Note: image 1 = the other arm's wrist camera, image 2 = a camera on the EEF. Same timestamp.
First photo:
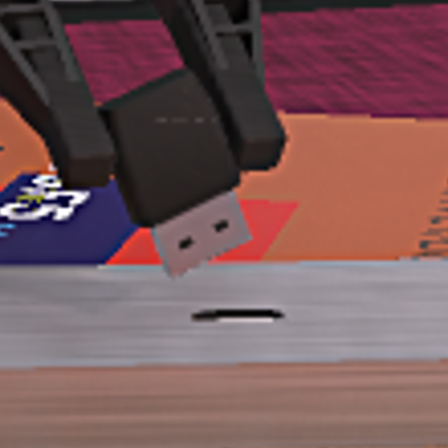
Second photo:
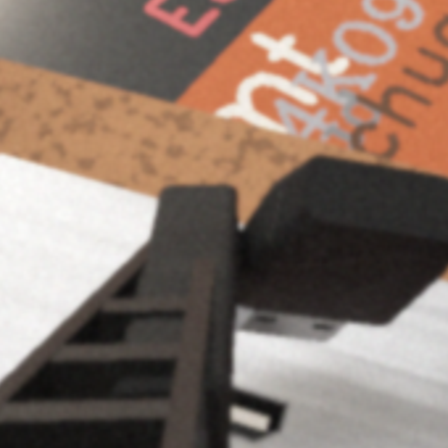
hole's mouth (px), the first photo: (238,314)
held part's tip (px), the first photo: (207,257)
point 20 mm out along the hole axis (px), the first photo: (240,192)
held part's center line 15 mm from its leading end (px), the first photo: (174,168)
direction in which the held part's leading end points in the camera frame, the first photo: [0.36, 0.85, 0.38]
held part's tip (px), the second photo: (281,316)
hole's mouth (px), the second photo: (218,405)
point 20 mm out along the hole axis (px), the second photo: (209,313)
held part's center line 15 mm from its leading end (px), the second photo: (332,258)
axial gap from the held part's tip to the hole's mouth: 1.15 cm
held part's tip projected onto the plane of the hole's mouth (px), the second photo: (281,368)
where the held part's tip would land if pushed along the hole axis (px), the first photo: (207,328)
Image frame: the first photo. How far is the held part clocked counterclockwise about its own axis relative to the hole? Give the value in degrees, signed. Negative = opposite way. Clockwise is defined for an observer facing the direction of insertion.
19
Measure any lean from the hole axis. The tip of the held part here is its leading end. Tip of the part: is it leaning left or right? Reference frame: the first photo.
Right.
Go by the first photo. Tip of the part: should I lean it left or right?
Left.
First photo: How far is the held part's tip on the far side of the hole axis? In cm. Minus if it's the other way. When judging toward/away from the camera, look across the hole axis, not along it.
-0.65
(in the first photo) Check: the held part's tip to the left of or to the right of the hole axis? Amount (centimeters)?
left, 0.49 cm
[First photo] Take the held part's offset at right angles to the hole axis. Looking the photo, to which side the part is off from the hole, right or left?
Left
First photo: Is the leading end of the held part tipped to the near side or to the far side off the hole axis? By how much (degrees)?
far side, 1°
